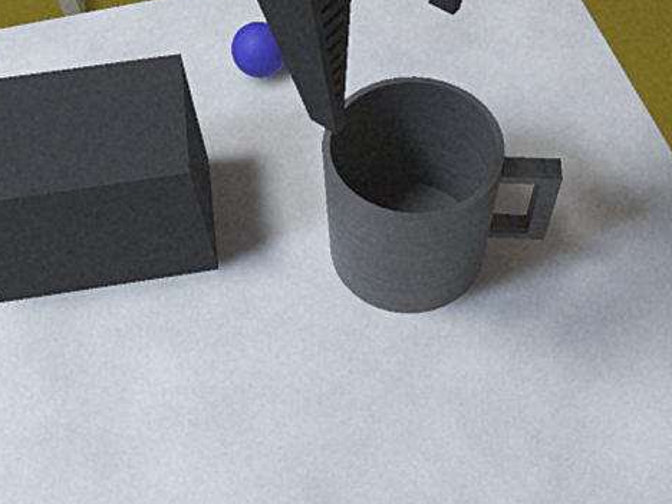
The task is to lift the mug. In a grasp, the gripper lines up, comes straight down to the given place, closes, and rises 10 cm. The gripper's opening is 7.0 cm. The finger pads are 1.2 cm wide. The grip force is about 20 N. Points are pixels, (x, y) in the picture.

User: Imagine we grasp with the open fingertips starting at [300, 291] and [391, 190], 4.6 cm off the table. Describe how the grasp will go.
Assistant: It's held firmly, and lifts cleanly.
